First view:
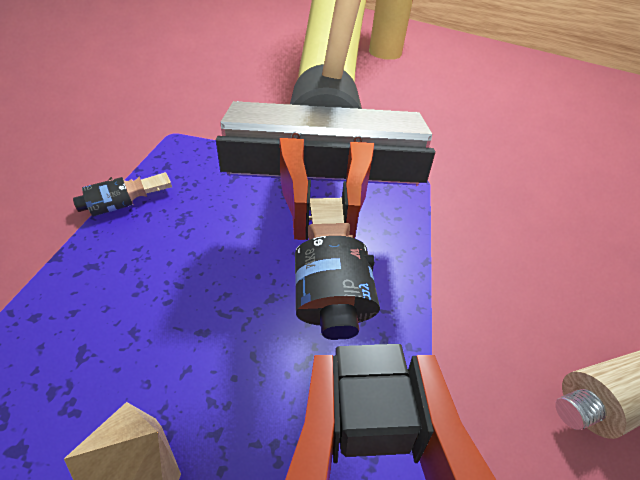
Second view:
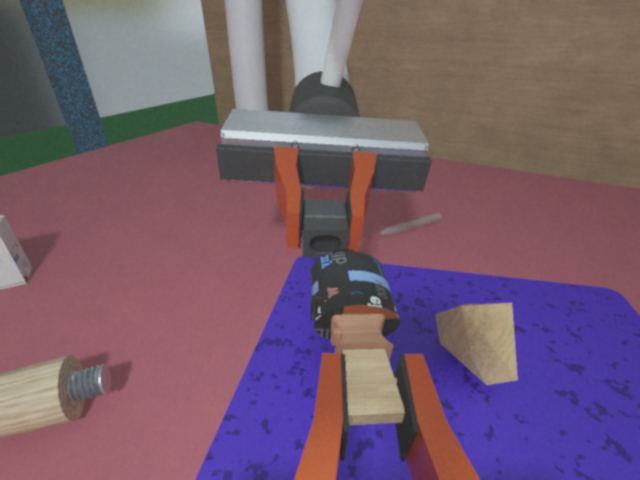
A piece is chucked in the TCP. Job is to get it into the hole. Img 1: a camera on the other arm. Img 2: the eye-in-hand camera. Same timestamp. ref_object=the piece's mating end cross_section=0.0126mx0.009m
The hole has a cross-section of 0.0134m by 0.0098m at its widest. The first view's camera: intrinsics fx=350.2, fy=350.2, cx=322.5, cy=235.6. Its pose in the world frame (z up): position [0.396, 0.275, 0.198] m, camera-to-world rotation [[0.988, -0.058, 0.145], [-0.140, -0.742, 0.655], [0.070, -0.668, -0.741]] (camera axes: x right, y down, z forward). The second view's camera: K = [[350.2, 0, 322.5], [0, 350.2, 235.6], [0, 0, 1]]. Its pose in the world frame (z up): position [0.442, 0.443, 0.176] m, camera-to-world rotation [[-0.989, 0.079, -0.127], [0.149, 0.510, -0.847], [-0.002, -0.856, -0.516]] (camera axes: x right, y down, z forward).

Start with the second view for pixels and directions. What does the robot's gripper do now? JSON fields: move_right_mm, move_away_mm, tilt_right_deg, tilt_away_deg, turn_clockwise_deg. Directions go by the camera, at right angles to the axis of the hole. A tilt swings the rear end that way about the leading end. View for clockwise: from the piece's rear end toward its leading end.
{"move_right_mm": -7.4, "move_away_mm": -0.1, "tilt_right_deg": -2, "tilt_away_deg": 4, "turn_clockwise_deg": 1}

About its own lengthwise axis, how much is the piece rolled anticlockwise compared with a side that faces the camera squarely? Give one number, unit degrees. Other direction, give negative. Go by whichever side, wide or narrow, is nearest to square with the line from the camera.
-13.7

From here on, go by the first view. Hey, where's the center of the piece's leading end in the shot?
(340, 332)

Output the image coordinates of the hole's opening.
(366, 359)

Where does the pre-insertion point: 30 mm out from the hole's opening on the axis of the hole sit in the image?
(355, 286)

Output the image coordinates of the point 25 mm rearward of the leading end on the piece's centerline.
(333, 273)

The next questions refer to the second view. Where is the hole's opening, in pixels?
(325, 244)

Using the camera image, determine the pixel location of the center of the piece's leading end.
(344, 257)

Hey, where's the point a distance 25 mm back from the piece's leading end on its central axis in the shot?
(352, 300)

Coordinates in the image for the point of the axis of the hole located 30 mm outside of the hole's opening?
(329, 297)

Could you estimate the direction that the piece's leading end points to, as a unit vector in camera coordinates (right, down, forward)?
[-0.07, -0.57, 0.82]

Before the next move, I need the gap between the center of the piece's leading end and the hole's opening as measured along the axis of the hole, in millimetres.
9.2 mm

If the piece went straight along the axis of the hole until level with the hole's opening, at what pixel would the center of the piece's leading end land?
(342, 243)

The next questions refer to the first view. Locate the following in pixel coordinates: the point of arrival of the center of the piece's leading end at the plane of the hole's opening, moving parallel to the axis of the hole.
(343, 358)

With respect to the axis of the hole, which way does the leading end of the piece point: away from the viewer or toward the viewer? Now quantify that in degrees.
away, 4.7 deg

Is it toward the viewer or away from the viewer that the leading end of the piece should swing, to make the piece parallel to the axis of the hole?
toward
